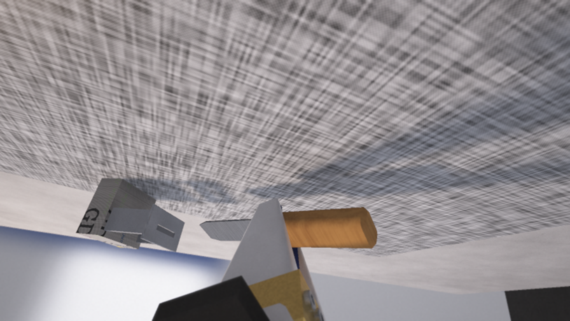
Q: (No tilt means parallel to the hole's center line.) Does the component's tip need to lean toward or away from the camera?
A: It needs to lean toward the camera.
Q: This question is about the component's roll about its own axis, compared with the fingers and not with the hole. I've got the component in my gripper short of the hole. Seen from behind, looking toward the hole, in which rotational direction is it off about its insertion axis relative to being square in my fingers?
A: Counter-clockwise
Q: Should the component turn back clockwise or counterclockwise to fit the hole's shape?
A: counterclockwise
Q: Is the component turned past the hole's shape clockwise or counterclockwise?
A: clockwise
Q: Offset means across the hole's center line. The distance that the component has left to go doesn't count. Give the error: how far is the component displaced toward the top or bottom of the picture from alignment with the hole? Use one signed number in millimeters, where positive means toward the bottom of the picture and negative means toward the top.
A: -2.0 mm
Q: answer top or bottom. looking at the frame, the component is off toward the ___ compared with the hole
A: top
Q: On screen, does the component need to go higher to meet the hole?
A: No
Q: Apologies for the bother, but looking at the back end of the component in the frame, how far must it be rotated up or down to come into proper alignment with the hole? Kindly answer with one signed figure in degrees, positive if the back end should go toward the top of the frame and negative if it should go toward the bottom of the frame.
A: -4°
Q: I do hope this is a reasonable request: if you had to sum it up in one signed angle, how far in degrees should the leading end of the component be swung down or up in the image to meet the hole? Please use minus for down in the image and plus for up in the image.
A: +4°
